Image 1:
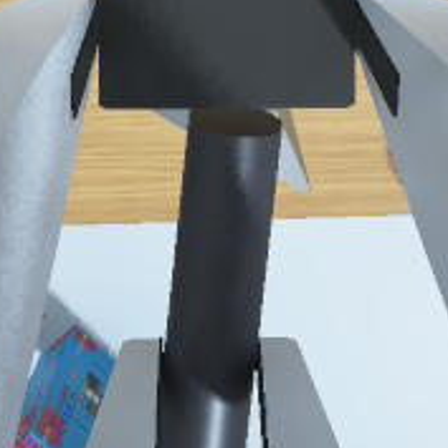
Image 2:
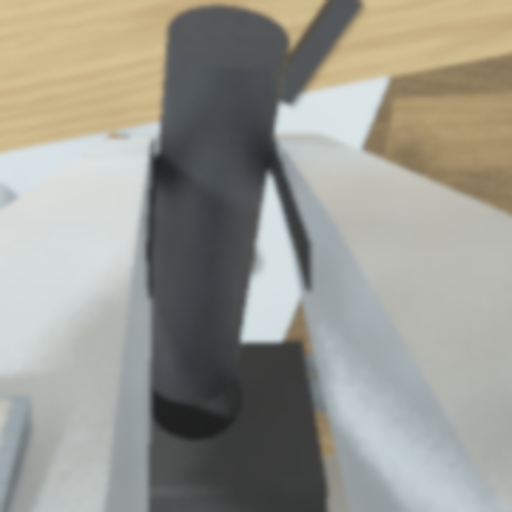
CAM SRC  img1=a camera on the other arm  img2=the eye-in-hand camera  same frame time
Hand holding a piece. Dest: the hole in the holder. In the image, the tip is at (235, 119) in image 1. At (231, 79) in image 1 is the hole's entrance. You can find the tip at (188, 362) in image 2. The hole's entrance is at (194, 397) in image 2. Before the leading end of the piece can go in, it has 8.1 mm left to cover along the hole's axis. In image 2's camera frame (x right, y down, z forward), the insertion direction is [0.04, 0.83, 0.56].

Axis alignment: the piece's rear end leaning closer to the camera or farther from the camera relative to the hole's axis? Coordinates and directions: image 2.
farther
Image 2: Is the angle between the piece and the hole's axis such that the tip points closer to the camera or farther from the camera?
closer
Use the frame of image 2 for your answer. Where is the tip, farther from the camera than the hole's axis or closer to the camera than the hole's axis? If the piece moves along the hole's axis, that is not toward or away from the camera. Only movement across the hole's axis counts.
farther
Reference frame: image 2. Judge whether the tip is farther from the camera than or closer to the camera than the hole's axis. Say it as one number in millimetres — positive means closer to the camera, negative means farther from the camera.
-2
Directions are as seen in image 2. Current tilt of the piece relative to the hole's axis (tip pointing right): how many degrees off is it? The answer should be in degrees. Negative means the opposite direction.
-6.1
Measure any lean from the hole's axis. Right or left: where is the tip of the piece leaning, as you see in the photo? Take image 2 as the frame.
left
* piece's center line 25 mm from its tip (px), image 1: (222, 245)
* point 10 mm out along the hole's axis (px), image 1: (231, 132)
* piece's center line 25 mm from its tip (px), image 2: (200, 265)
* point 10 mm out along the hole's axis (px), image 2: (193, 363)
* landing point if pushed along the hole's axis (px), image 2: (189, 389)
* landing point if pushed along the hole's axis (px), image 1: (235, 77)
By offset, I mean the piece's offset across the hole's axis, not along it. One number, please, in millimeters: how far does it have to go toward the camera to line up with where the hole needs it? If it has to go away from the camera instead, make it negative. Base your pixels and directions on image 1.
+2 mm
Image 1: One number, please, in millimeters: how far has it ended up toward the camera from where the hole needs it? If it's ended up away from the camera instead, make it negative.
-2 mm
